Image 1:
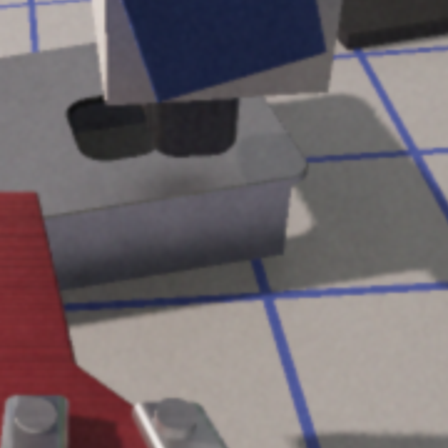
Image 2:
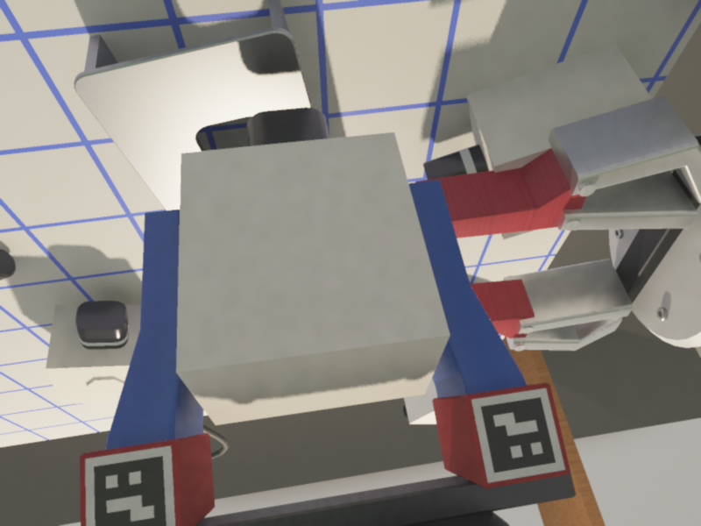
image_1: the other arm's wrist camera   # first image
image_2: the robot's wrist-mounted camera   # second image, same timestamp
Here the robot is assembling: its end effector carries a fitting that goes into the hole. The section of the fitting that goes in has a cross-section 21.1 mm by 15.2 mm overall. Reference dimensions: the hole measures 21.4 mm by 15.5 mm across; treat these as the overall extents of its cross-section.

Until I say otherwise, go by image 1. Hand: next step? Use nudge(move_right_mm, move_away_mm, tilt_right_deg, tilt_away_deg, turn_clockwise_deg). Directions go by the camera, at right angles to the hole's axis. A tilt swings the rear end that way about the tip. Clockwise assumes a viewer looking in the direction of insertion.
nudge(-14.4, 13.8, 0, 0, -9)

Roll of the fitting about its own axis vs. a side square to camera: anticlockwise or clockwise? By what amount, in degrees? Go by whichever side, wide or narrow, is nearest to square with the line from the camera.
9 deg anticlockwise
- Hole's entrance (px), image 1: (112,125)
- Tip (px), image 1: (188,123)
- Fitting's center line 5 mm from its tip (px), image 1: (189,100)
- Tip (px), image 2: (287,129)
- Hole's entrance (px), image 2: (236,141)
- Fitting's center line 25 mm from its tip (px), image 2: (296,201)
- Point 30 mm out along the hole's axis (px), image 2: (241,222)
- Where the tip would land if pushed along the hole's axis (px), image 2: (283,103)
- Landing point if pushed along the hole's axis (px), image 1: (186,168)
